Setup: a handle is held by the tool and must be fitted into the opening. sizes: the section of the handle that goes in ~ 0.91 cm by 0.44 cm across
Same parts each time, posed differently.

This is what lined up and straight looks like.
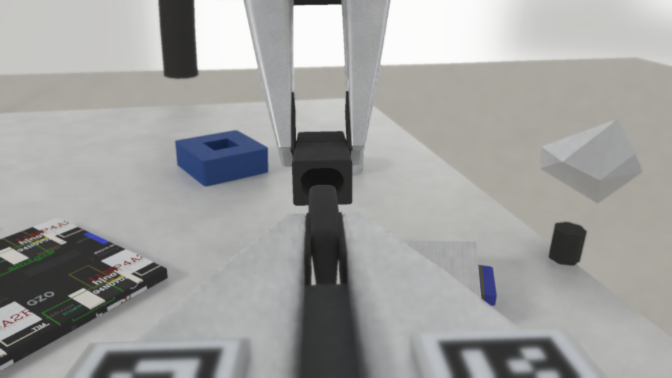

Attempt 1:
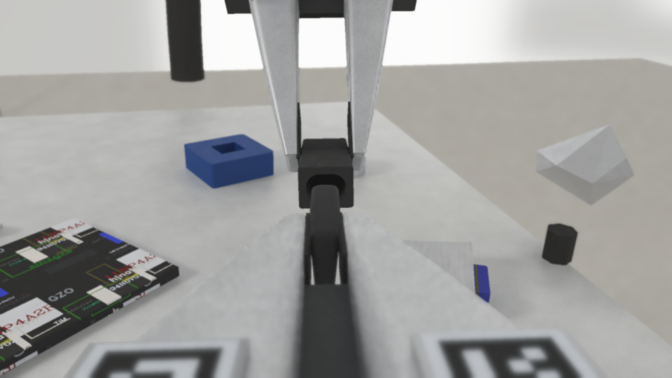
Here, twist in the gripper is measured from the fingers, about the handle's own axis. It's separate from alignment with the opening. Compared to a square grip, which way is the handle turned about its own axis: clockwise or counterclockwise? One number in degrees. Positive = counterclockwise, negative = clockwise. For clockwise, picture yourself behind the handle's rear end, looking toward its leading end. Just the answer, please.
0
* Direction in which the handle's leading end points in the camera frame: [-0.02, -0.26, 0.96]
